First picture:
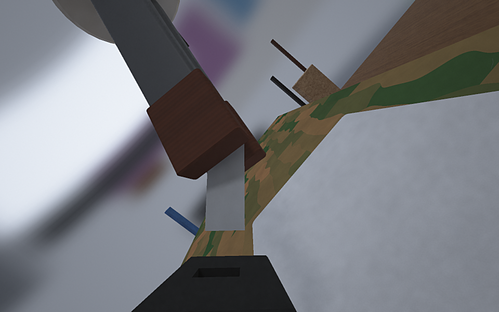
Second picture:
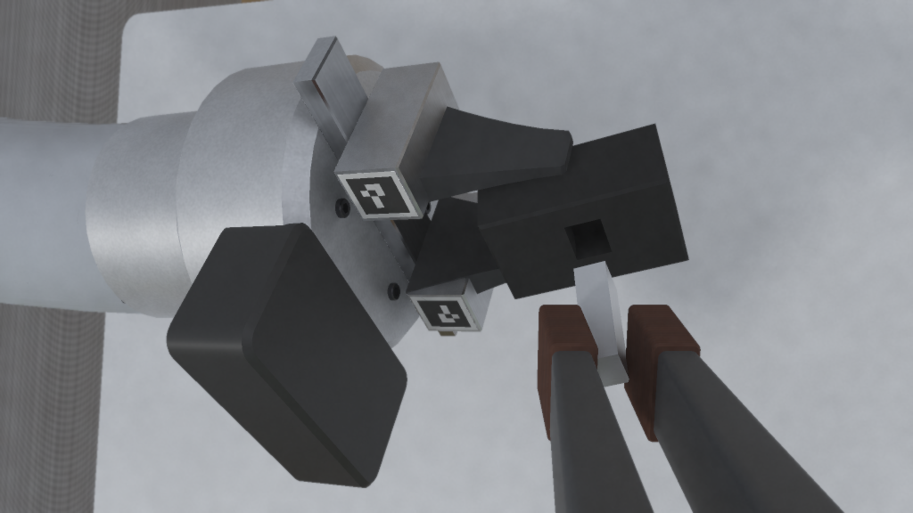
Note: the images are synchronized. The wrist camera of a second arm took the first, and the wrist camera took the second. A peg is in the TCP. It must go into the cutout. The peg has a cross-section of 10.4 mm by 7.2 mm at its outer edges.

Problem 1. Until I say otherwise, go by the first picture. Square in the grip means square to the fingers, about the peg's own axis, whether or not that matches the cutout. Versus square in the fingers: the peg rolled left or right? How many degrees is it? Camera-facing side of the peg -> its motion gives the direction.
Right, 21.9°

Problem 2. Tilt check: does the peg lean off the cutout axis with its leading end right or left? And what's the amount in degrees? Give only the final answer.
Right, 0.1°

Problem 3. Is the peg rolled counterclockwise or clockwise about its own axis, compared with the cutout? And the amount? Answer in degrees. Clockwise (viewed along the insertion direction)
Counterclockwise, 1.6°

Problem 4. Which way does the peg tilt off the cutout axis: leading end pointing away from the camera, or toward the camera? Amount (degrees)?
0.0°

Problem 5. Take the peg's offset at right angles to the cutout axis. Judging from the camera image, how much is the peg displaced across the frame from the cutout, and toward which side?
1.9 mm toward the right
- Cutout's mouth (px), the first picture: [217, 272]
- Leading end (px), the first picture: [225, 229]
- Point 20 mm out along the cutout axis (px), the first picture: [219, 195]
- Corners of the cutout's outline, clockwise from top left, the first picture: [198, 268], [240, 267], [239, 276], [191, 277]
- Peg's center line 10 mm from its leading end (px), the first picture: [226, 193]
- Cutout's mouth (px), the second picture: [588, 239]
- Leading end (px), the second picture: [595, 279]
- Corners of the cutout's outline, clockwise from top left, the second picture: [564, 227], [600, 218], [612, 251], [577, 260]
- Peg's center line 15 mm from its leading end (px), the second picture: [602, 332]
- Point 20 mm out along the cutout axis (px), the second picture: [596, 306]
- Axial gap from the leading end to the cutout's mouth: 10.7 mm
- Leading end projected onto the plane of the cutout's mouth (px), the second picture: [591, 244]
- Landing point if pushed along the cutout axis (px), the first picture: [224, 271]
